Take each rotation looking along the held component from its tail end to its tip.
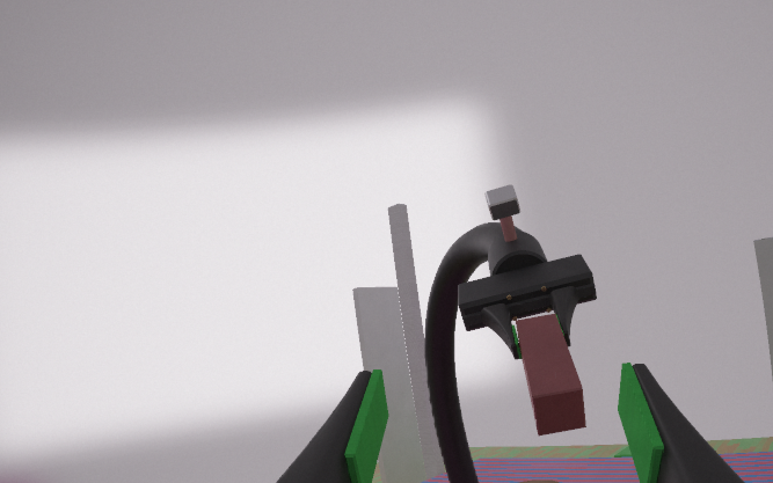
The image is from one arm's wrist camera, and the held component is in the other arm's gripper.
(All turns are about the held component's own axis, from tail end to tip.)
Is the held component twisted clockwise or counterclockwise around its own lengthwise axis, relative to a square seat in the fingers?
Counterclockwise
